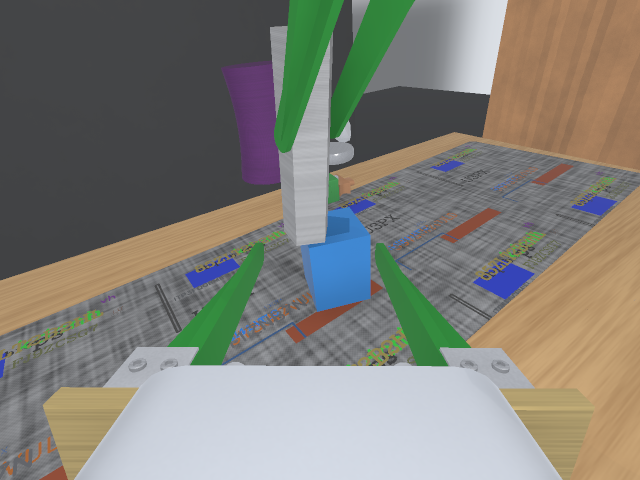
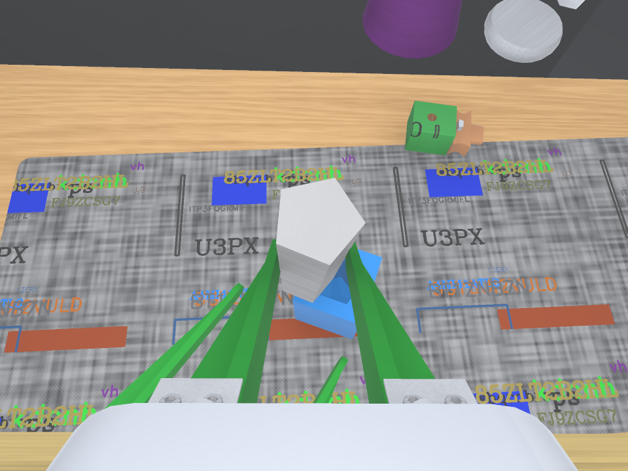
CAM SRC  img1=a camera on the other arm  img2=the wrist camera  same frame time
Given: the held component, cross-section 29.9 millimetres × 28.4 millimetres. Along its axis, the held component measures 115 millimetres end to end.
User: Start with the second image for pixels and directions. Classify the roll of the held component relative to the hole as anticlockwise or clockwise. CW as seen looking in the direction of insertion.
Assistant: Clockwise

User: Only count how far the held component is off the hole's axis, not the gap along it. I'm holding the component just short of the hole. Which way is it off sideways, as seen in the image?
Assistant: Left.

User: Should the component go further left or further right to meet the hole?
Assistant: right

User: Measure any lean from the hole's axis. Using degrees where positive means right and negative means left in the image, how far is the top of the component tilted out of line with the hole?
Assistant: 3°

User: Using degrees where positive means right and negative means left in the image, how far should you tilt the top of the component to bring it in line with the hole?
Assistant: -3°

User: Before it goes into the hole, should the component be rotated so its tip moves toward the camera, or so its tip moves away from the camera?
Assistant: It should be rotated so its tip moves toward the camera.

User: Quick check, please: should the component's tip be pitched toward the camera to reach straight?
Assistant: Yes
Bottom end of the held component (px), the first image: (307, 232)
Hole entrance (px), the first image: (330, 225)
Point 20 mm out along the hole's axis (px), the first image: (328, 199)
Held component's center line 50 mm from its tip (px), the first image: (306, 162)
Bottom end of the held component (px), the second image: (306, 276)
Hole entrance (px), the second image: (338, 278)
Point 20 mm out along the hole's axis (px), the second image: (340, 268)
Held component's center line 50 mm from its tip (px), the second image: (309, 259)
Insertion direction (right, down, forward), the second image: [-0.01, 0.37, 0.93]
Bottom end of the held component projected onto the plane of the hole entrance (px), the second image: (306, 277)
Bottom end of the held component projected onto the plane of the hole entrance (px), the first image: (307, 235)

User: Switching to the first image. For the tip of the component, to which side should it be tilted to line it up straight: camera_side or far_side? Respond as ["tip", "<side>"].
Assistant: ["tip", "camera_side"]

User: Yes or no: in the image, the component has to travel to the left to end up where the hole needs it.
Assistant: No

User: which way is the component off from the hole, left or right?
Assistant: left
